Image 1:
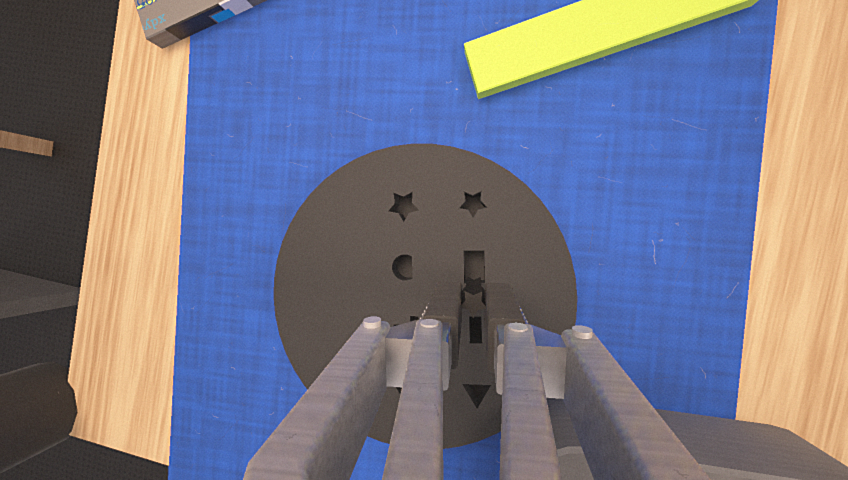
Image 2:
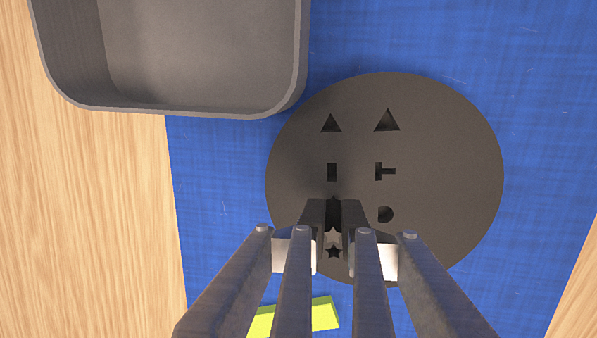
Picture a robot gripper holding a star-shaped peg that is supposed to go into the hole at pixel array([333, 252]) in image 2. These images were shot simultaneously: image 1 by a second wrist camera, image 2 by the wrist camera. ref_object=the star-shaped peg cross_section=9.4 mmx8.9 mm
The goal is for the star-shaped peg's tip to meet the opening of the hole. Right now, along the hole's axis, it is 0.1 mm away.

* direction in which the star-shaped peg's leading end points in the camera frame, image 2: [0.13, -0.29, 0.95]
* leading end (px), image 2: [333, 202]
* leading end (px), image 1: [473, 285]
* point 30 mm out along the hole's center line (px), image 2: [333, 284]
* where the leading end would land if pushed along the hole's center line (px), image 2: [333, 202]
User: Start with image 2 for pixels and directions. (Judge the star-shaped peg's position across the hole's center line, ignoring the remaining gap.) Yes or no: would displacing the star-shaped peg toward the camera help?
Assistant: No
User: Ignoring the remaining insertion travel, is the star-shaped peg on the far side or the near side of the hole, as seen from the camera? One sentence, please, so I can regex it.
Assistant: It is on the near side.
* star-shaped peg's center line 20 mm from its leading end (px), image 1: [473, 293]
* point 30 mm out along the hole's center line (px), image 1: [472, 196]
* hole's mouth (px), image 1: [472, 203]
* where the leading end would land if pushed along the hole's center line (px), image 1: [473, 285]
